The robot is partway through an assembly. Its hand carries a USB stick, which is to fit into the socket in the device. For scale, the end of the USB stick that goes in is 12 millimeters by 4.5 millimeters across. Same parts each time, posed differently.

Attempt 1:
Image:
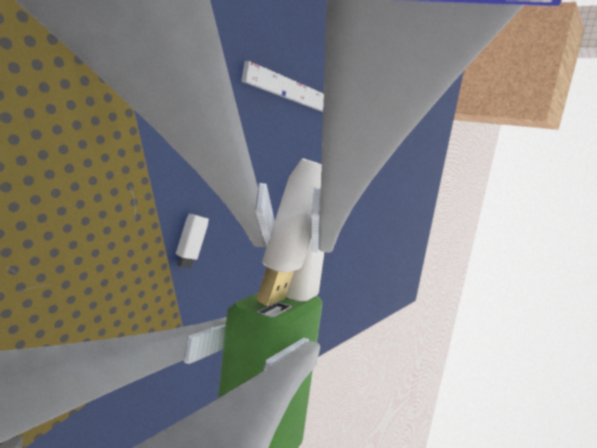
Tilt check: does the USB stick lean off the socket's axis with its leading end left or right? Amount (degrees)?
left, 11°
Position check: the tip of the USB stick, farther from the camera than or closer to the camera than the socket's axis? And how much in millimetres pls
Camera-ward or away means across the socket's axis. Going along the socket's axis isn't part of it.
farther, 1.0 mm
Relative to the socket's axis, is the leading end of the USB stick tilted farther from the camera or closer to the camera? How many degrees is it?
farther, 2°
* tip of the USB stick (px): x=270, y=299
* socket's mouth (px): x=275, y=309
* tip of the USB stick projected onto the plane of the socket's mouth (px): x=269, y=307
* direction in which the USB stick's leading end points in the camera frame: [-0.31, 0.93, 0.18]

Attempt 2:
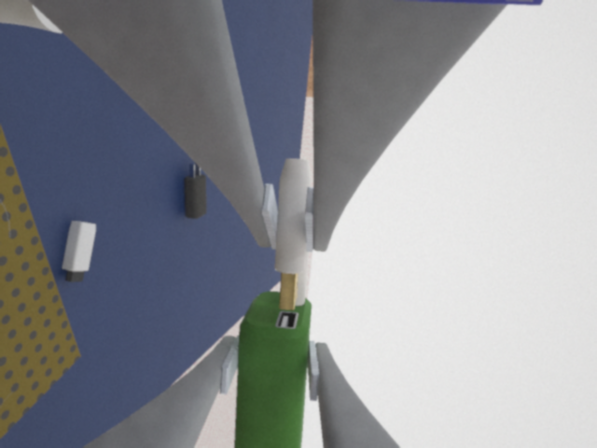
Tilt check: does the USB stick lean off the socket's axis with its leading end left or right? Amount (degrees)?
0°
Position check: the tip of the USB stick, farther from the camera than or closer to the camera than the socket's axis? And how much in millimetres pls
0.0 mm
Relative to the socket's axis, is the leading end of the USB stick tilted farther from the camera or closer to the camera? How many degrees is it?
0°
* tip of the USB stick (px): x=288, y=303
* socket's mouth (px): x=287, y=319
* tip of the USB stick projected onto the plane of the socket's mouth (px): x=287, y=319
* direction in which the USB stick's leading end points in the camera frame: [-0.06, 0.98, 0.17]
